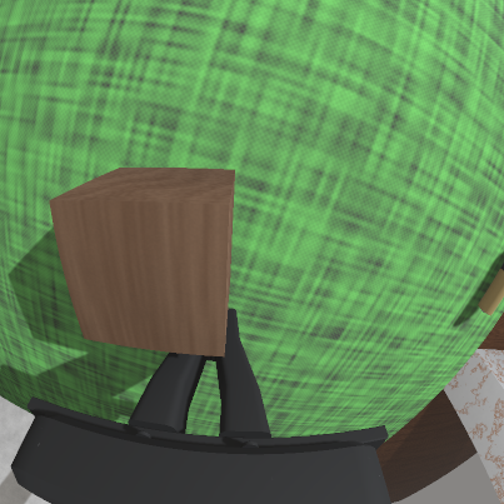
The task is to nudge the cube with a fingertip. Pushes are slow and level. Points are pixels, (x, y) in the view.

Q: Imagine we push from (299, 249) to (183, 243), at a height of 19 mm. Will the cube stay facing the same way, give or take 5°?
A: Yes.
